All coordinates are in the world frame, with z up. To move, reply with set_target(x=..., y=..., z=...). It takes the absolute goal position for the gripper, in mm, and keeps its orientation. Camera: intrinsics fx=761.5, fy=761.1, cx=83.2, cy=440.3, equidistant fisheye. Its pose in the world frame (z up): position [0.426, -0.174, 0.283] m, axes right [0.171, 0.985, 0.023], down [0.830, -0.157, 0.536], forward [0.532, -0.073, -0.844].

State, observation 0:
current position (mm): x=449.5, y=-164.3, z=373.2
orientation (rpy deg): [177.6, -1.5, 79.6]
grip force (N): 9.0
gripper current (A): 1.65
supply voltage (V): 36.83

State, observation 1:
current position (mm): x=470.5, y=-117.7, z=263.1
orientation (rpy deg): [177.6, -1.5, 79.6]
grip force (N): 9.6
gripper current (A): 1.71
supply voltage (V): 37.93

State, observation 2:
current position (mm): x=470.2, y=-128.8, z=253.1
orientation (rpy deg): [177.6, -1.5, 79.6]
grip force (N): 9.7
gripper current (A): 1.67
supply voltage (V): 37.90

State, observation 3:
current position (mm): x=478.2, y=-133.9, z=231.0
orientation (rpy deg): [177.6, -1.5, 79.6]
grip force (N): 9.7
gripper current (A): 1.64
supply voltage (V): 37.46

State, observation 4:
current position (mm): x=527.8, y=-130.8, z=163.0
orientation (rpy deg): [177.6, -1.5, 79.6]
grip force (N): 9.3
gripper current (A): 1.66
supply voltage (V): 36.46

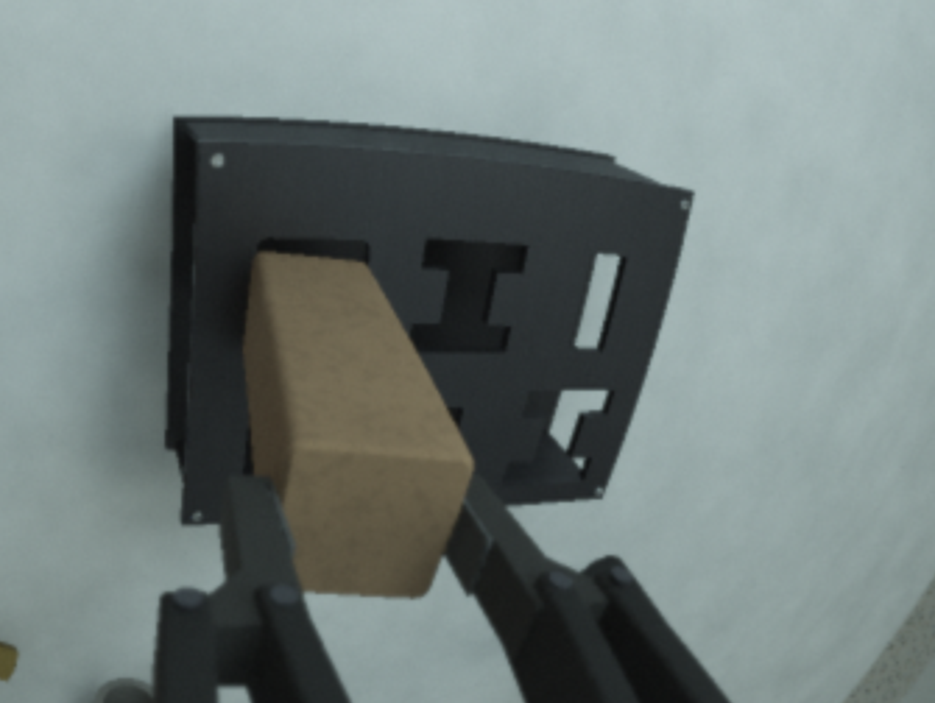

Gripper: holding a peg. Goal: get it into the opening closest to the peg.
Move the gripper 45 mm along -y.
set_target(x=527.8, y=-175.8, z=163.0)

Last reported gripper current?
1.66 A

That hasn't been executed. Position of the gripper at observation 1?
x=470.5, y=-117.7, z=263.1
